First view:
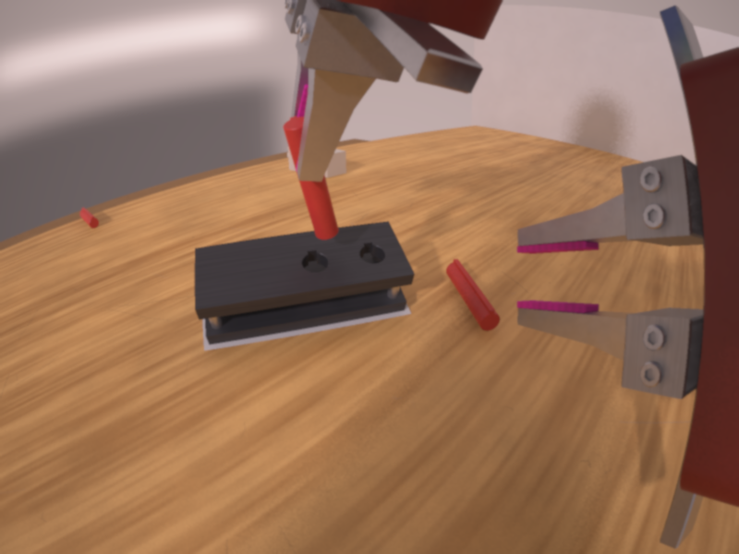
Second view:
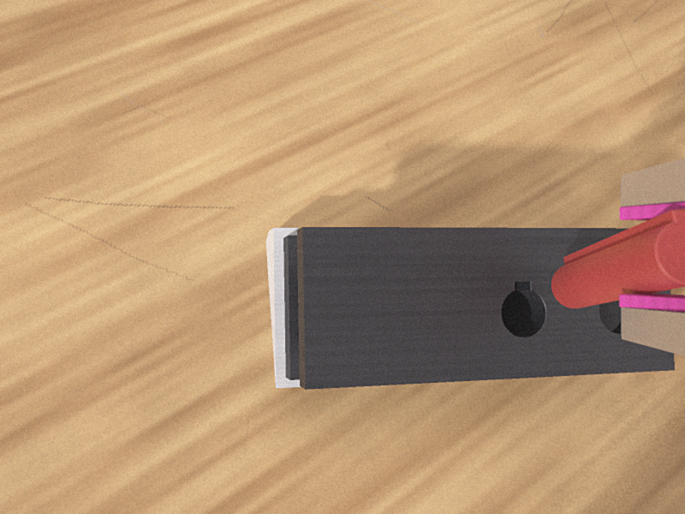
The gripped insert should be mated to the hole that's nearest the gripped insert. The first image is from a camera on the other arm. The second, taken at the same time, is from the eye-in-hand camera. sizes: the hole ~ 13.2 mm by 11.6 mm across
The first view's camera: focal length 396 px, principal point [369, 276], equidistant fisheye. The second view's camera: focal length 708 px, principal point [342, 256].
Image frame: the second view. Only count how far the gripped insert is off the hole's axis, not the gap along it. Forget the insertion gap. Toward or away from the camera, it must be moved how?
Toward the camera

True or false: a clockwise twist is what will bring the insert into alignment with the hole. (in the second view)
True

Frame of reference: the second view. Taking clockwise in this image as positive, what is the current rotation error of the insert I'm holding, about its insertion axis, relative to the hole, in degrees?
-4°

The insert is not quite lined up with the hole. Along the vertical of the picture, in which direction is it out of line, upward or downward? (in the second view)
Upward

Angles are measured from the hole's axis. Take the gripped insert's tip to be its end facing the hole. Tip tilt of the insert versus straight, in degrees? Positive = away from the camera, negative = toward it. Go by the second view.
+13°

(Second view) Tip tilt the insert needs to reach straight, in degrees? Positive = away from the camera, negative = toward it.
-13°

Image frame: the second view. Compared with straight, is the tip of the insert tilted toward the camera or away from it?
The tip is tilted 13° away from the camera.

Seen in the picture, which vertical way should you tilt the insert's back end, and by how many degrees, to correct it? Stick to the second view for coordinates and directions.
Down, 4°

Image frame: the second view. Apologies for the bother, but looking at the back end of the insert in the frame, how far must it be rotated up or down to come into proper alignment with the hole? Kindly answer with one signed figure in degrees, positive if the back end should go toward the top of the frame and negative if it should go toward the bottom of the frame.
-4°
